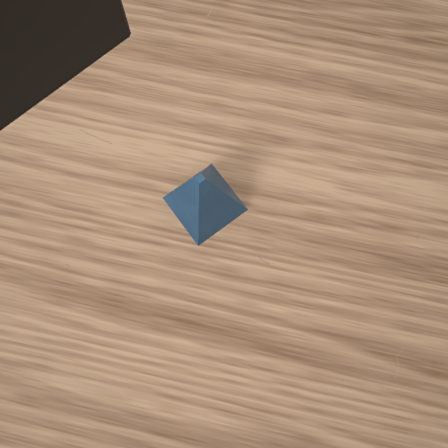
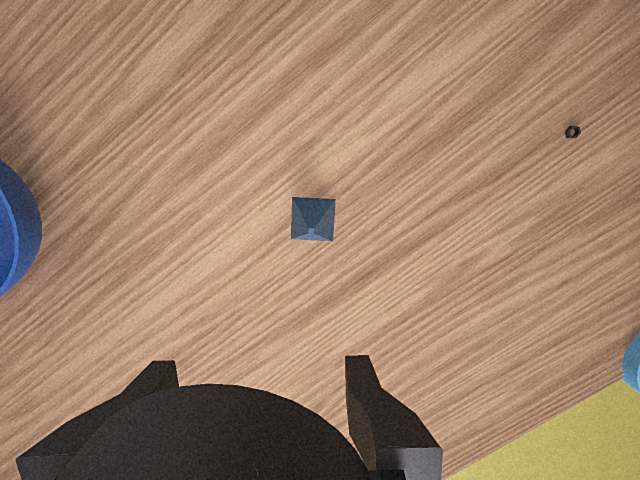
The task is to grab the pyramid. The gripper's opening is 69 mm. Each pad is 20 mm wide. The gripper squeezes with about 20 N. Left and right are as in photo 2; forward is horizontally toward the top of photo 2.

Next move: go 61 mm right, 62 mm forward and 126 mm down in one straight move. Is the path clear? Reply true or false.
true
